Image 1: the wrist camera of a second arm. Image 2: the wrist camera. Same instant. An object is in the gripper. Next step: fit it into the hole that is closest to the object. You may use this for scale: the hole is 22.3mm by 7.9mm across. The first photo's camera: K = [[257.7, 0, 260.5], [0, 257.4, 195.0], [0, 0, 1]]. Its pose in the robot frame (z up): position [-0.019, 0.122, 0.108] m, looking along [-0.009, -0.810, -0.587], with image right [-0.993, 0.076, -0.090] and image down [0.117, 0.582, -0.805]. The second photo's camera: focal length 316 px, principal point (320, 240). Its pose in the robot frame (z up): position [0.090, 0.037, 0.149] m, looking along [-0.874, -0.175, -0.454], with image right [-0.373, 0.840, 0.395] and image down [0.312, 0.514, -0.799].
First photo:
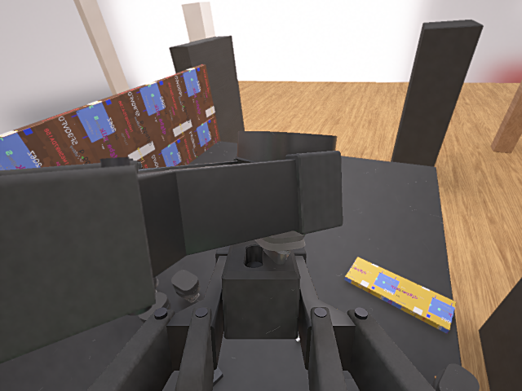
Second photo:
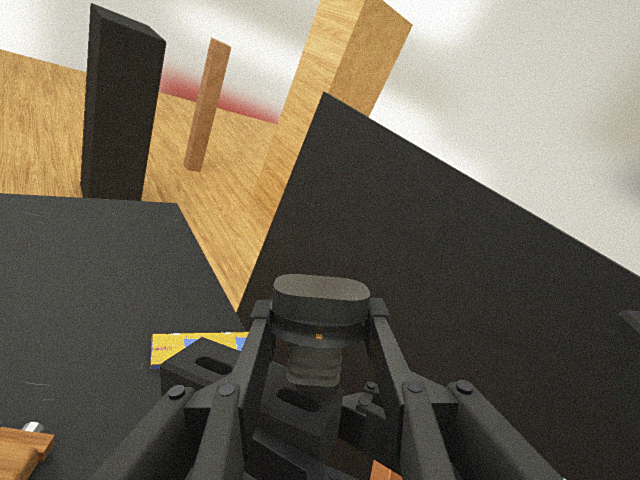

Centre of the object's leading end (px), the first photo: (274, 256)
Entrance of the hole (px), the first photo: (254, 255)
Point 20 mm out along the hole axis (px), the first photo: (253, 213)
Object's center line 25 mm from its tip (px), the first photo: (278, 203)
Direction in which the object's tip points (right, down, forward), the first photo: [-0.06, 0.97, 0.22]
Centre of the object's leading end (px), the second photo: (311, 388)
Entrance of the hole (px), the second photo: (298, 399)
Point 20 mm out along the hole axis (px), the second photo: (301, 362)
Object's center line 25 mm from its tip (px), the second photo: (316, 342)
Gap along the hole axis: 0.3 mm
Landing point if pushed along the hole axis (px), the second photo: (311, 389)
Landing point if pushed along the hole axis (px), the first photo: (274, 257)
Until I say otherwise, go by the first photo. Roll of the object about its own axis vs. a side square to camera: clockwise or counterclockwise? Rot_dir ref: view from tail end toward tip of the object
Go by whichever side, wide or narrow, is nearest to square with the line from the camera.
Counterclockwise
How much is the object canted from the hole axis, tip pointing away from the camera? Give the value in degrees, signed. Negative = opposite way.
-1
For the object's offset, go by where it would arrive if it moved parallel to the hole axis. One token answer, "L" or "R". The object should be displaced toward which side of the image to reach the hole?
L
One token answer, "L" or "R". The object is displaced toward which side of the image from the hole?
R
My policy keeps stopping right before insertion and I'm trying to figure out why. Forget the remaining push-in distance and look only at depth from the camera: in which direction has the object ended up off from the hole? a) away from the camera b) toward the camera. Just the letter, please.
b
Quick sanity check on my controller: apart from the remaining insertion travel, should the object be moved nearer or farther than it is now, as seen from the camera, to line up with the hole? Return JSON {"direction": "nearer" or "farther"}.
{"direction": "farther"}
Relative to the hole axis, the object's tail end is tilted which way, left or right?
Right
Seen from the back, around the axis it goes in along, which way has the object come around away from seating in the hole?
Counterclockwise
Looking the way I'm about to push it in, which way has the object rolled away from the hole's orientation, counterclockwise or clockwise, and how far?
Counterclockwise, 24°.
